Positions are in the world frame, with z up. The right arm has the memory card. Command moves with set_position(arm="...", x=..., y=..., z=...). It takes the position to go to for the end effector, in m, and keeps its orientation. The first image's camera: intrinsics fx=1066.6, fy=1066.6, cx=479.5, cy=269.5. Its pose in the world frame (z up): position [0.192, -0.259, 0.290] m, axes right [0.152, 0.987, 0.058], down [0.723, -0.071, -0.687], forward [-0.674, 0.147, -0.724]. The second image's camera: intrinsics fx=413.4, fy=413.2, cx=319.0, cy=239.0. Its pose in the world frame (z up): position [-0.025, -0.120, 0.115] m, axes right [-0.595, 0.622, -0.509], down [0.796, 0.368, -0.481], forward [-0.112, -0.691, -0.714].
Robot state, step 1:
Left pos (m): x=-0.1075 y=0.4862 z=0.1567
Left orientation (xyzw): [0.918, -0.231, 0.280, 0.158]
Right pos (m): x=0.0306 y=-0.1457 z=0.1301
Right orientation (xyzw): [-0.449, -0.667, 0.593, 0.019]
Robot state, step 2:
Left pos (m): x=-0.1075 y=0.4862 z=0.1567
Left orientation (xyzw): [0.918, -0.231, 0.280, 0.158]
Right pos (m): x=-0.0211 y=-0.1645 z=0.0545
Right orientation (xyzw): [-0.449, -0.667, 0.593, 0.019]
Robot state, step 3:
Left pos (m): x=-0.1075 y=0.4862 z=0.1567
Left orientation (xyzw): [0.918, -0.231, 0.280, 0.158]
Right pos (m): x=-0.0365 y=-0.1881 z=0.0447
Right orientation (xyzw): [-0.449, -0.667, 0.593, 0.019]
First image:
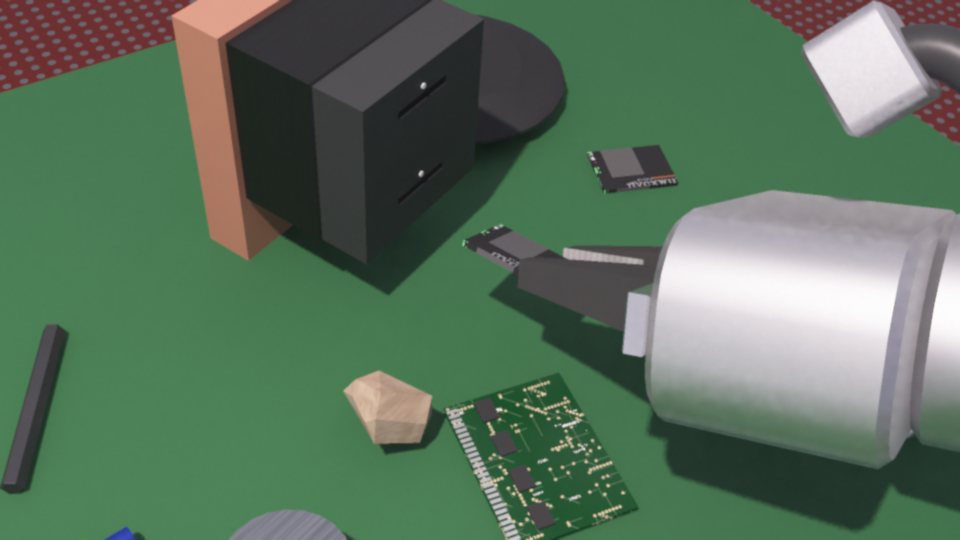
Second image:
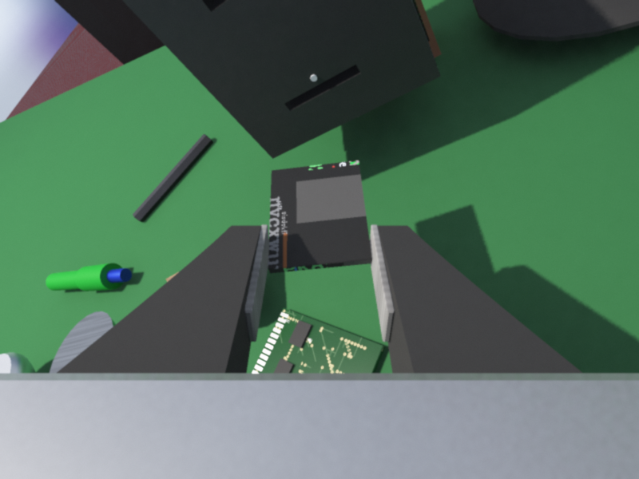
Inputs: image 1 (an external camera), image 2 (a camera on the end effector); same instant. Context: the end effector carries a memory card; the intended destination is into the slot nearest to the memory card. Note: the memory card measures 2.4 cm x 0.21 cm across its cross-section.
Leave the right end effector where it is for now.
set_position(arm="right", x=-0.0365, y=-0.1881, z=0.0447)
